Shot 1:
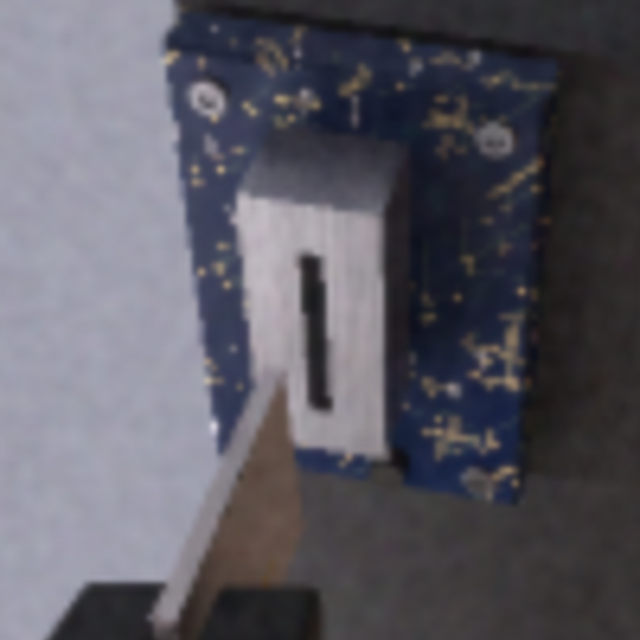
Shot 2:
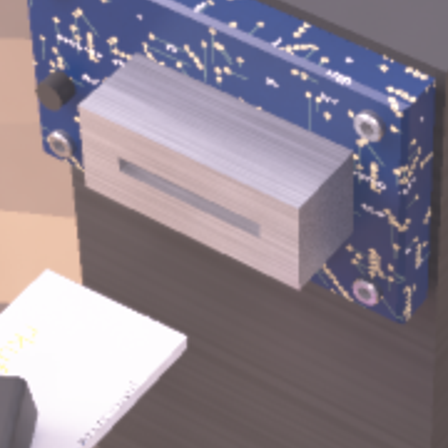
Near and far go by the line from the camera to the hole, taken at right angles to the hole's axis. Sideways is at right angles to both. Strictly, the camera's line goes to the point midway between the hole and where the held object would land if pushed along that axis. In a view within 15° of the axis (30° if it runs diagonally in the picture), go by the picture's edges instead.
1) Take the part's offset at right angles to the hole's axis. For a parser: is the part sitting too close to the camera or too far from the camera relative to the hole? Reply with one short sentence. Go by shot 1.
It is too close to the camera.

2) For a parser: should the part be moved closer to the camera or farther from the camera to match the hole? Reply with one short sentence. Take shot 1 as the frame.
It should be moved farther from the camera.

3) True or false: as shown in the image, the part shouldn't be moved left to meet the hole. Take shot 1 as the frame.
False
